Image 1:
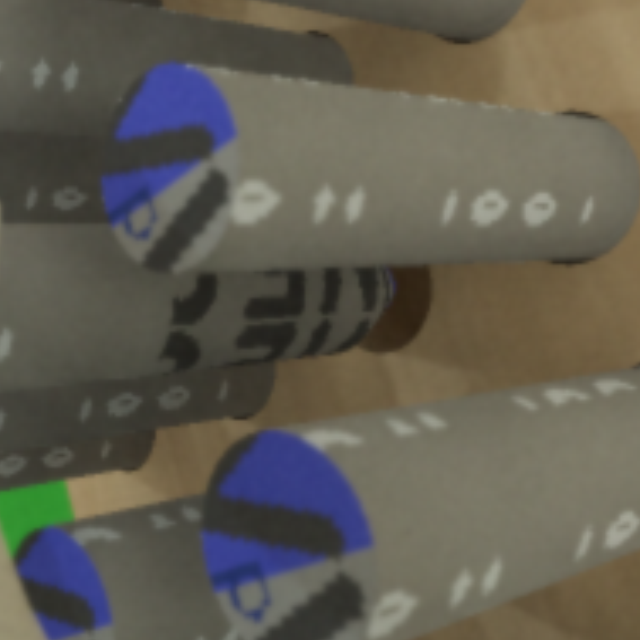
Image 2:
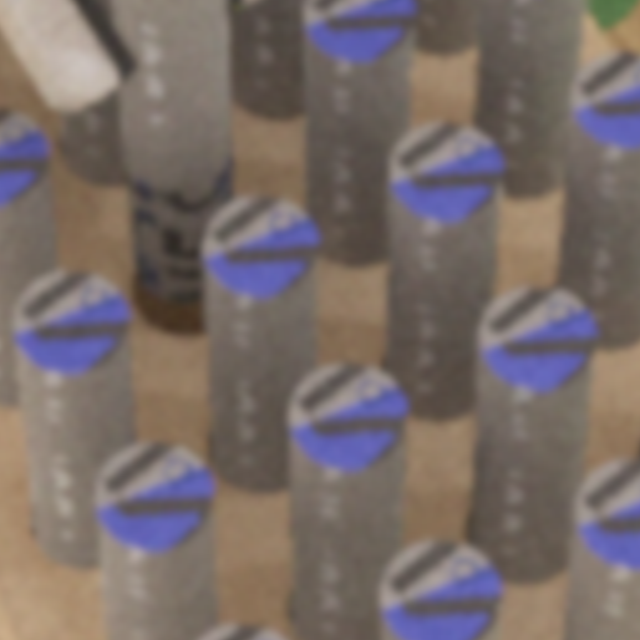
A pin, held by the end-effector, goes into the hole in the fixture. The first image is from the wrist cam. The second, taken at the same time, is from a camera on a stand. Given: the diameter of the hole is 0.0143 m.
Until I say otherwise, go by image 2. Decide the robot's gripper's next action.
It's lined up and straight, so push it straight in.
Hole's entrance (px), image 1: x=376, y=286
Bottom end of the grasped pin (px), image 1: x=374, y=287
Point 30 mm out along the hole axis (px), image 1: x=165, y=297
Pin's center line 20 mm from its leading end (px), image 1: x=244, y=294
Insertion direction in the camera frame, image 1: [0.77, 0.01, 0.64]
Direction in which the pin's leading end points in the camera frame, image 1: [0.76, 0.01, 0.65]
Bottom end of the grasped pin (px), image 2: x=187, y=287
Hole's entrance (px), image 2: x=186, y=288
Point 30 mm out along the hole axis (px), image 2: x=181, y=166
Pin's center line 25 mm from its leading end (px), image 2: x=180, y=187
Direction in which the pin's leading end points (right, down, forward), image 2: [0.03, 0.65, 0.76]
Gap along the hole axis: 0 mm
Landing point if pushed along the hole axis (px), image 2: x=187, y=288
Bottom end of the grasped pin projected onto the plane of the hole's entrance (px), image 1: x=375, y=287
